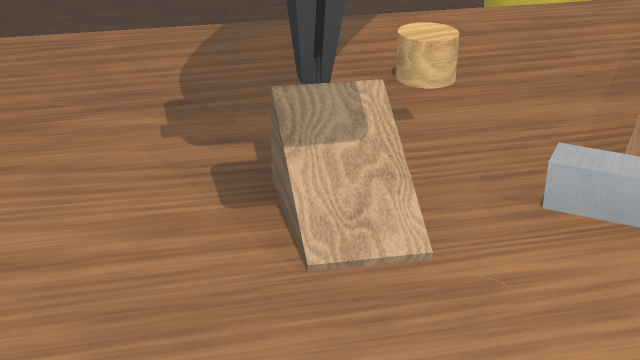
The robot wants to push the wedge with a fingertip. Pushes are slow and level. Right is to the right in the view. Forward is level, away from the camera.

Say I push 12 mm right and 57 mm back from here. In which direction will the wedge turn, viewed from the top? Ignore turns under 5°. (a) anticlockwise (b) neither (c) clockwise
b
